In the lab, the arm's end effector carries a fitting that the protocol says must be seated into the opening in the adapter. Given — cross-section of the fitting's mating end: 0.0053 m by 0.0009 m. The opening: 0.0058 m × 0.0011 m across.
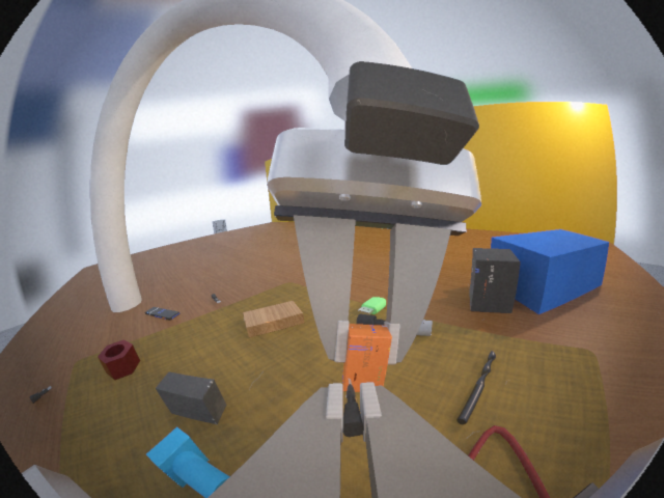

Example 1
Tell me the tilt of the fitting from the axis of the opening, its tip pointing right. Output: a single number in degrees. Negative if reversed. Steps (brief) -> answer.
Tip at (350, 382)
30 mm back along its center line: (352, 425)
If it were straight, that would be at (353, 426)
The difference has a component of 0.2 px left
At about 2.92 px/mm, that's 0.2 / 2.92 = 0.1 mm
Its back end leans asin(0.1 / 30) = 0° that way
Final answer: 0
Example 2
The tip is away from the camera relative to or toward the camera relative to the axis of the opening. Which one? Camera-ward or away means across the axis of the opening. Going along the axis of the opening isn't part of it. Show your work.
Tip at (350, 382), opening at (355, 377)
Gap along the axis ≈ 6.6 mm
Pushed straight in, it lands at (349, 374)
Its miss has a component of 2.7 px toward the camera
Scale that way ≈ 1.68 px/mm
Offset = 2.7 / 1.68 = 1.6 mm
Final answer: toward
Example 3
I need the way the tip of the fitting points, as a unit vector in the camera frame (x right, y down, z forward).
[0.04, -0.01, 1.00]
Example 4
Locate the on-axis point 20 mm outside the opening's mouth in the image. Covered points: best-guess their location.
(357, 401)
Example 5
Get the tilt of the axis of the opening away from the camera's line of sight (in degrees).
33°
